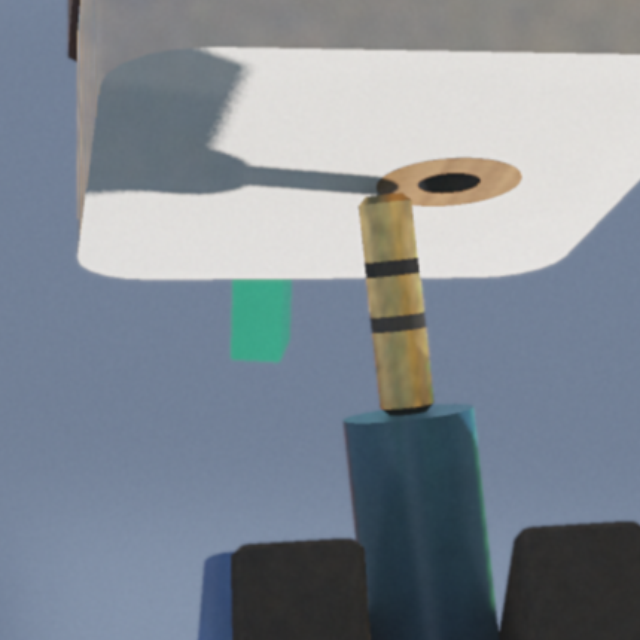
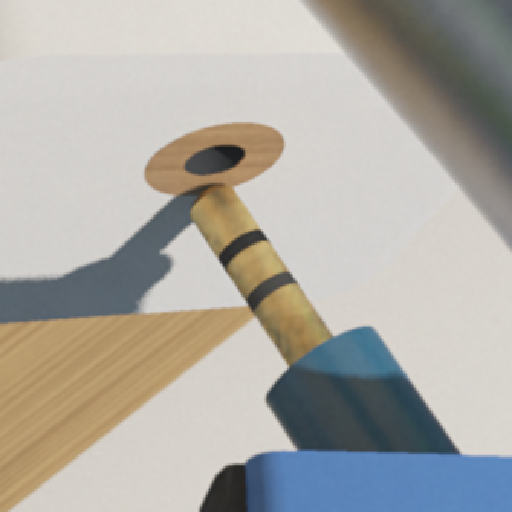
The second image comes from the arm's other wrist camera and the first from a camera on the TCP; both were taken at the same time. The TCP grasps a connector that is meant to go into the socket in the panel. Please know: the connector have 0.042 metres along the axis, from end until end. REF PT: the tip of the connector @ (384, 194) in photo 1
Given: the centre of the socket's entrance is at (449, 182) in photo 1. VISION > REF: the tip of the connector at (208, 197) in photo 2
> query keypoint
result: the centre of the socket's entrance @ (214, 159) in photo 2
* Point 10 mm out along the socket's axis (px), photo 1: (461, 334)
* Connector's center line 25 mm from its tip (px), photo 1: (427, 587)
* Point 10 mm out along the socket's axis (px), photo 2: (251, 298)
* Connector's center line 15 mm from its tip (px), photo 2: (329, 379)
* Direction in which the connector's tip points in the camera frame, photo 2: [-0.54, -0.73, 0.42]
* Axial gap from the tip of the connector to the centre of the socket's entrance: 0.1 cm
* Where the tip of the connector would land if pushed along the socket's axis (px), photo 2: (206, 190)
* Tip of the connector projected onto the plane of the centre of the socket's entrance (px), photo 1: (383, 187)
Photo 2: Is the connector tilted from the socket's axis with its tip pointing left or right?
Left
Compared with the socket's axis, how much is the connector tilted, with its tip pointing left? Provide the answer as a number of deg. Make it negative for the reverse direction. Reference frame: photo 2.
18
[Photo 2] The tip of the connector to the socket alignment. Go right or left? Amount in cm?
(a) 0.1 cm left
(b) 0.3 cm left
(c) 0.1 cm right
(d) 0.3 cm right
c
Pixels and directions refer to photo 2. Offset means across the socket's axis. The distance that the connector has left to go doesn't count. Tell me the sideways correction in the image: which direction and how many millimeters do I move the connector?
Right, 1 mm
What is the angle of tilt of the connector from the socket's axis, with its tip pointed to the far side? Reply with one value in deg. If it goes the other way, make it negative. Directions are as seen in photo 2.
-2
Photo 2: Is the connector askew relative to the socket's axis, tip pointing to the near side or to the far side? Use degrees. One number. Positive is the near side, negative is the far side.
2
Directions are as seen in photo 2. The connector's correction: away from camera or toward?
Toward the camera.
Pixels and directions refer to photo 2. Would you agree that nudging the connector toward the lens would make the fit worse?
No
